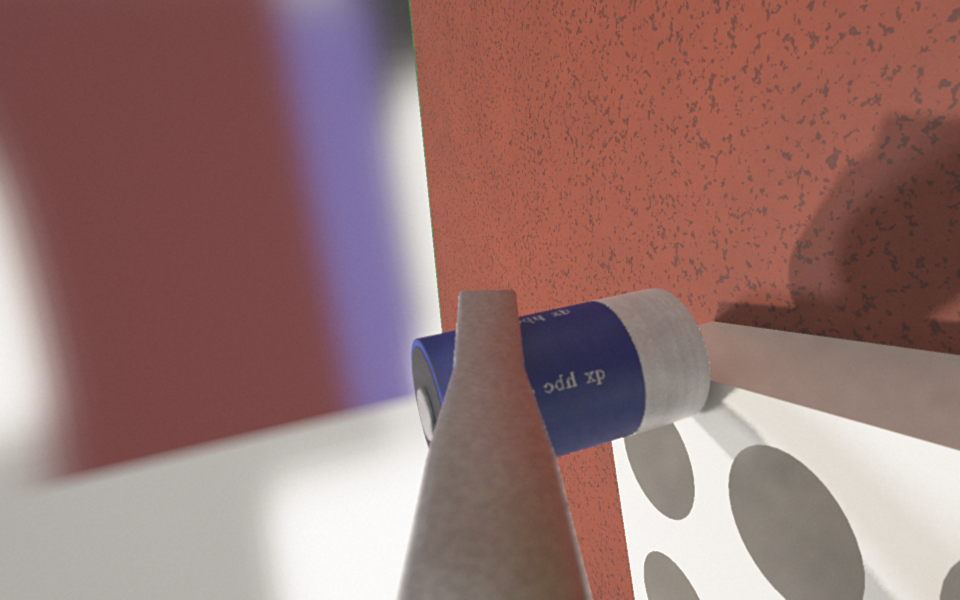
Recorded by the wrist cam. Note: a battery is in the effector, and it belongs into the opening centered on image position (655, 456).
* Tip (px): (666, 352)
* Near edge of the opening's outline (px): (688, 452)
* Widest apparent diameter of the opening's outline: 131 px
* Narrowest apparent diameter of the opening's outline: 58 px
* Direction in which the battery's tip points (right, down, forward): [0.94, -0.19, 0.30]
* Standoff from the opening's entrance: 3.5 mm
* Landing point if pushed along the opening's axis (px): (677, 349)
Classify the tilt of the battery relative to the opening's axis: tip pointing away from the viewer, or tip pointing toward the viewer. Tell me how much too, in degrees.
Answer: Away, 1.0 degrees
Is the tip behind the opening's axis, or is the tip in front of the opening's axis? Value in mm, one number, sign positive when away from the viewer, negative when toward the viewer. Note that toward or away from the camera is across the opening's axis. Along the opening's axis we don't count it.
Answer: -29.1
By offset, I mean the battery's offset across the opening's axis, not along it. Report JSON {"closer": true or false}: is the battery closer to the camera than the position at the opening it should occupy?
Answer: {"closer": true}
